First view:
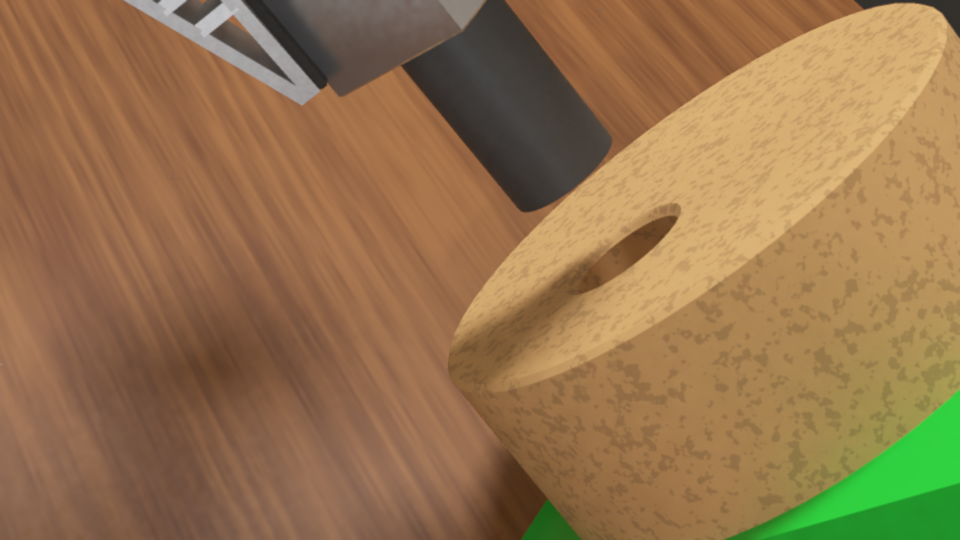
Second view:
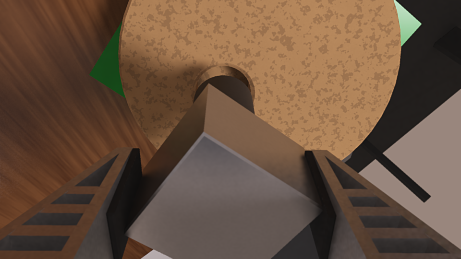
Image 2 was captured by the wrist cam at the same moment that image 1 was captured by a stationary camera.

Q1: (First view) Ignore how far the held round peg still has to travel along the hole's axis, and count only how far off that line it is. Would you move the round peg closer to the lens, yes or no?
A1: Yes

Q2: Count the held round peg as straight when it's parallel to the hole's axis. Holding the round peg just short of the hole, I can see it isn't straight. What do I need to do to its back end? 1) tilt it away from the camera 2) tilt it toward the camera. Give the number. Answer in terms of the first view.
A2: 1

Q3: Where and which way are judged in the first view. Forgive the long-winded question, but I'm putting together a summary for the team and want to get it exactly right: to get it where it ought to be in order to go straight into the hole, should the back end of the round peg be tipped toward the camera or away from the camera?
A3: Away
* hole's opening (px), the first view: [622, 248]
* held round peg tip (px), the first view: [564, 172]
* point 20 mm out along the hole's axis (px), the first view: [562, 170]
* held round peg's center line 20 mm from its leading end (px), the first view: [502, 95]
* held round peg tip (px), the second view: [223, 103]
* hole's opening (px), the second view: [223, 94]
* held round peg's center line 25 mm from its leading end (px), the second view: [222, 134]
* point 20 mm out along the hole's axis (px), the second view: [223, 109]
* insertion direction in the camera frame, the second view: [-0.02, -0.39, 0.92]
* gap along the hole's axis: 18.8 mm
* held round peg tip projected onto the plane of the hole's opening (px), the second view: [222, 89]
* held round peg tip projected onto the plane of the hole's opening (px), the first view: [621, 245]

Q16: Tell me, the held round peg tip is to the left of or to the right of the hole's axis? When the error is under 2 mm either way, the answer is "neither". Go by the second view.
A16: neither
